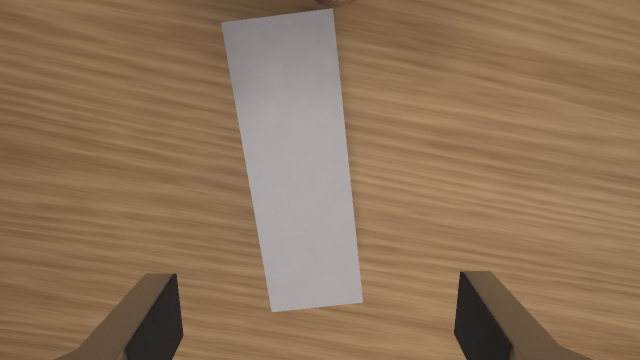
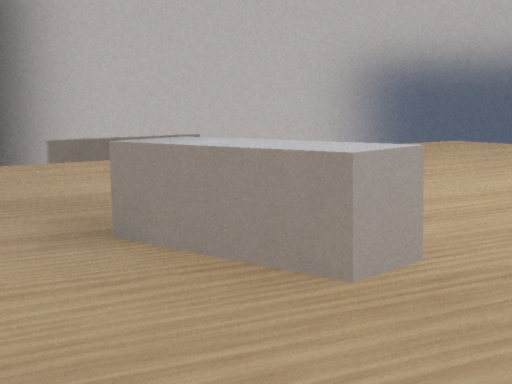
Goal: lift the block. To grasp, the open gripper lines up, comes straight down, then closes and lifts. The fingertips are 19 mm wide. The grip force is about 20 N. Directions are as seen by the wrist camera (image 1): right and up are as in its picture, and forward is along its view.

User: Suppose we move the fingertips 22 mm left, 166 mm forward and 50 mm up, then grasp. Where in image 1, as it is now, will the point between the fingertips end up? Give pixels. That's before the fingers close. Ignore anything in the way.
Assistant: (285, 155)

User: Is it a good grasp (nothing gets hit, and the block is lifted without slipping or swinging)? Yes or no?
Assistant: No

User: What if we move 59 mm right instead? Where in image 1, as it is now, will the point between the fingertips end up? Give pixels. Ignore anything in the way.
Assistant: (534, 304)
